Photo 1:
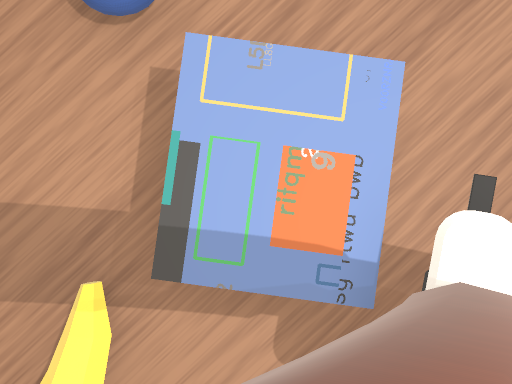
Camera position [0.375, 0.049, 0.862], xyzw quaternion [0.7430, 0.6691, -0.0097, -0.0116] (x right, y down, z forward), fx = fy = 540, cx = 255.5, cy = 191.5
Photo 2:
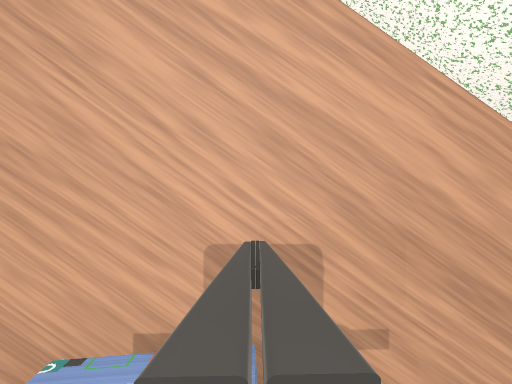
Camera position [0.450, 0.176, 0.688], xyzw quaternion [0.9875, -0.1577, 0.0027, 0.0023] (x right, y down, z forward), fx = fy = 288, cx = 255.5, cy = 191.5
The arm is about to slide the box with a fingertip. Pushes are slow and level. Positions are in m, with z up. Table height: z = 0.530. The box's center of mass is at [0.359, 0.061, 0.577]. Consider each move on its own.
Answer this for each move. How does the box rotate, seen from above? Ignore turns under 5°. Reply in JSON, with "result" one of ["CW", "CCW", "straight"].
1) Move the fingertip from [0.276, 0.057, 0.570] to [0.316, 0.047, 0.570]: {"result": "CCW"}
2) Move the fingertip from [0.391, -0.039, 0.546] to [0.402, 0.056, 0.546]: {"result": "CCW"}
